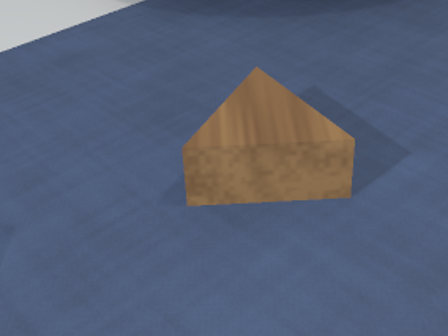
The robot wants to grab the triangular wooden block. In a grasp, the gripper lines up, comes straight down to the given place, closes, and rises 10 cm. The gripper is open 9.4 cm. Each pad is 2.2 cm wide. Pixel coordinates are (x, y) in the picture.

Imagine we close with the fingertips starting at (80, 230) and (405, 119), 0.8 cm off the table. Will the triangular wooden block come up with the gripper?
Yes
